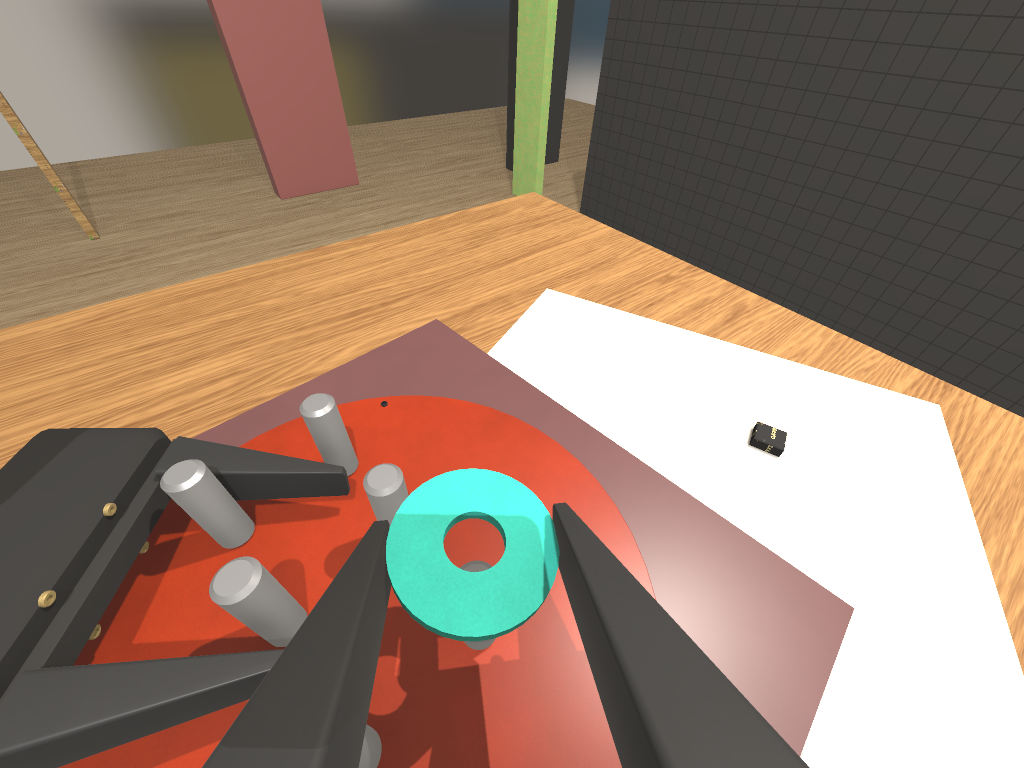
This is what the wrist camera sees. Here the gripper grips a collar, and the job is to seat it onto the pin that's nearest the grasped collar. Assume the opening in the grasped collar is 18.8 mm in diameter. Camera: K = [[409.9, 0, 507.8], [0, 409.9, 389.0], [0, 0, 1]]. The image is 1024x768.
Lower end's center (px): (473, 546)
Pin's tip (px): (476, 581)
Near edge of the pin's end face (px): (477, 600)
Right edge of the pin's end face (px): (493, 579)
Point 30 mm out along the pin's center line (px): (473, 541)
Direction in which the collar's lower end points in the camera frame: [-0.13, 0.71, 0.69]
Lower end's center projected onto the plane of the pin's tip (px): (475, 574)
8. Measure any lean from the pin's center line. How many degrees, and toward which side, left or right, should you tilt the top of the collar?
6 degrees, left
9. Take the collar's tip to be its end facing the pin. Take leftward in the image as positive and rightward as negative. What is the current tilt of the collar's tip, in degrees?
6°
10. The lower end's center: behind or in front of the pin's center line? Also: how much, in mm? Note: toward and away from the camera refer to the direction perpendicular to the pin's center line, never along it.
2 mm behind
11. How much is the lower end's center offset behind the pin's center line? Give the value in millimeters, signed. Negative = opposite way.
2
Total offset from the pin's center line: 2 mm
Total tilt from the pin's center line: 6°
